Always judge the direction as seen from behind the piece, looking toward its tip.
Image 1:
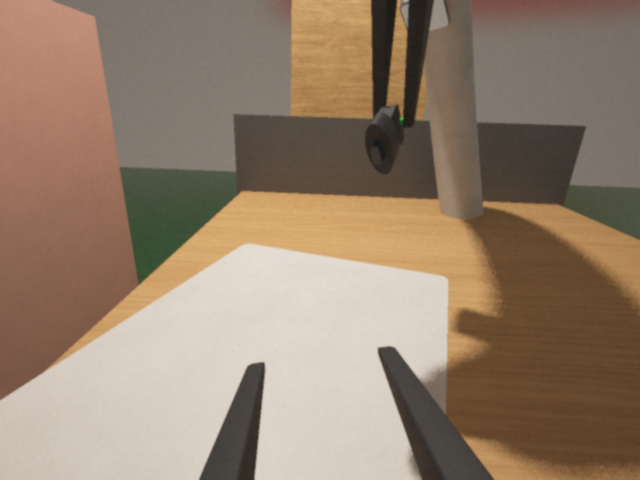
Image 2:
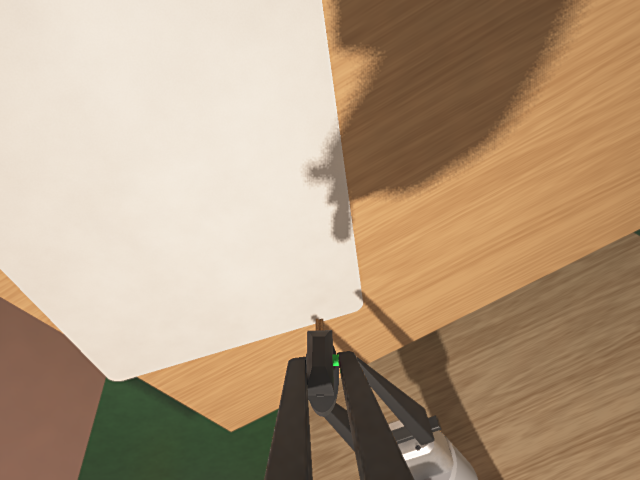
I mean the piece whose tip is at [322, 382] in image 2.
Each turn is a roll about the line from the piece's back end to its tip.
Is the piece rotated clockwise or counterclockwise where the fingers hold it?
Clockwise
